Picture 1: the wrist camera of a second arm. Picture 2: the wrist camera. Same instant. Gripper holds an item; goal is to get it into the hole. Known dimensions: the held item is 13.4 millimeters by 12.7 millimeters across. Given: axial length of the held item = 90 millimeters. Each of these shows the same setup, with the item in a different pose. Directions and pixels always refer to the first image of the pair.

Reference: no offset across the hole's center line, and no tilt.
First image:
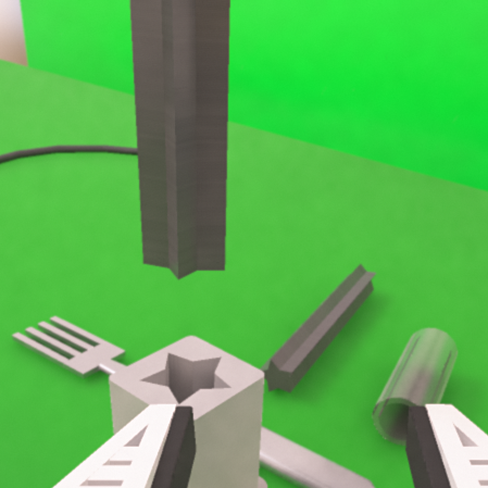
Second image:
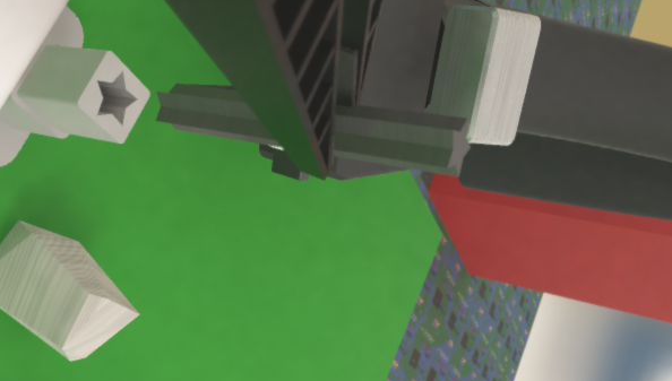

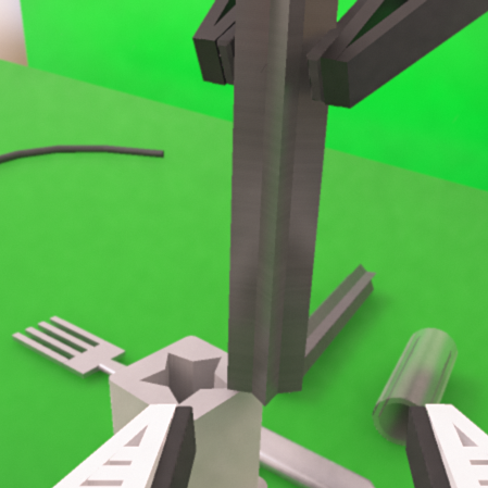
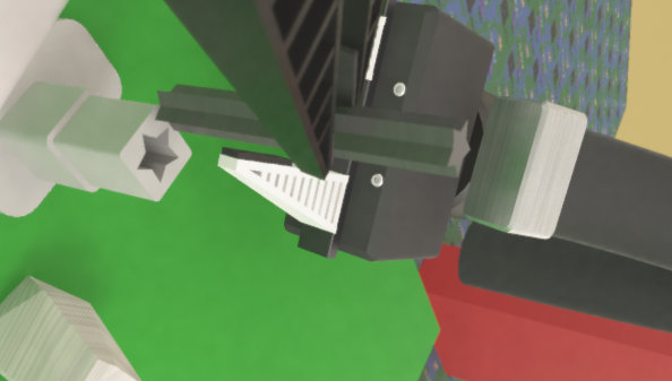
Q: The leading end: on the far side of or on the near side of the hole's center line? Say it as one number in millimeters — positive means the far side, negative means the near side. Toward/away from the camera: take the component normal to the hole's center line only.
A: -3

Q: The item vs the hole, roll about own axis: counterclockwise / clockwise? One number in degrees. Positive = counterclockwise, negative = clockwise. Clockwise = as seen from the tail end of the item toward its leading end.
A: 6
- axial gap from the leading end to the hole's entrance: 1 mm

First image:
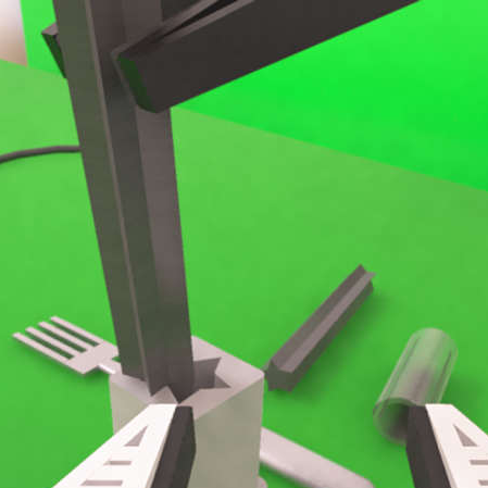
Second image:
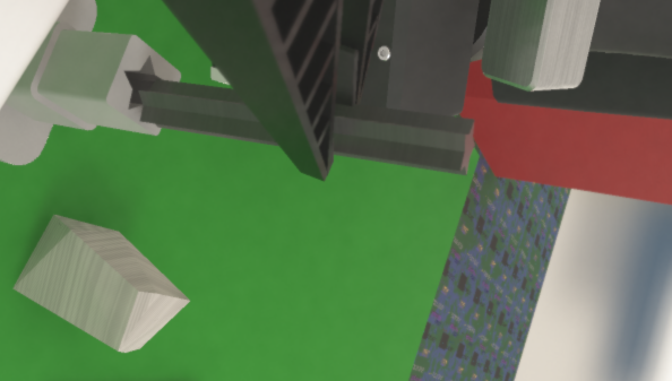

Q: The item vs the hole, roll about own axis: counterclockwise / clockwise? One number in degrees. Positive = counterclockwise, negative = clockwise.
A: -4
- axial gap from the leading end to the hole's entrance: 1 mm

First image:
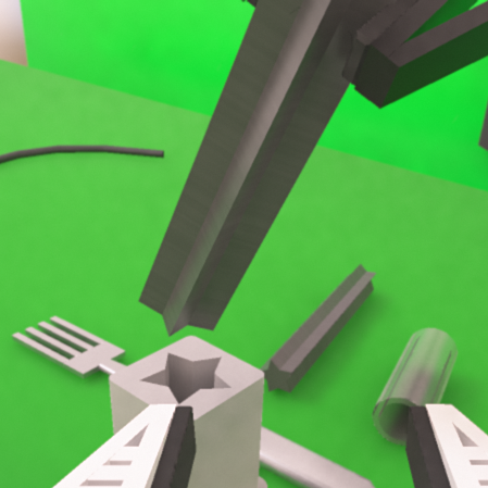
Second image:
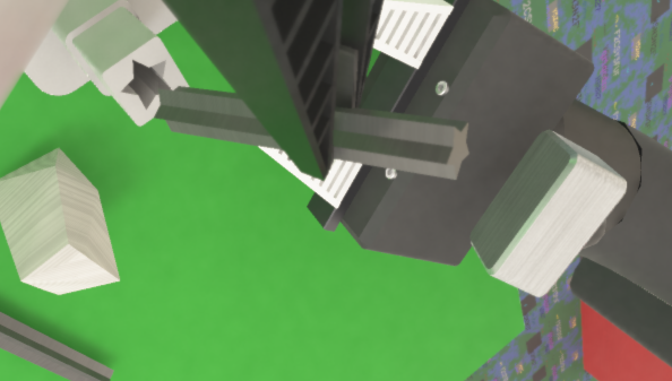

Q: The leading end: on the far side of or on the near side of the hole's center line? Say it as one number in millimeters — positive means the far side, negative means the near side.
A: -1

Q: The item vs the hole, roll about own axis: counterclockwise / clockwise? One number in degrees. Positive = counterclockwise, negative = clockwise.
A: -1
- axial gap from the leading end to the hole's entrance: 15 mm
